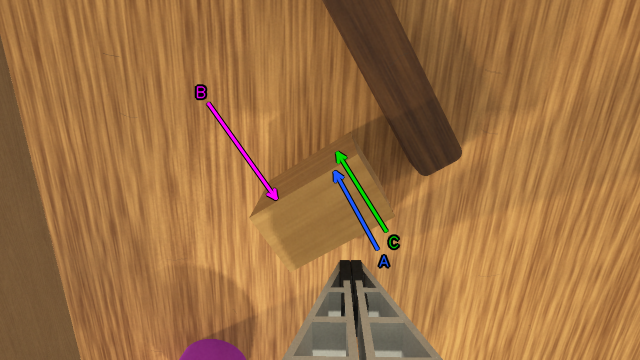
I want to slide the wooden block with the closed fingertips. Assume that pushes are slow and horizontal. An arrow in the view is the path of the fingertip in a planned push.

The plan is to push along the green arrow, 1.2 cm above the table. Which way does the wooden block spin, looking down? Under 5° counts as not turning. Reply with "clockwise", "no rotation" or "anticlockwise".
anticlockwise
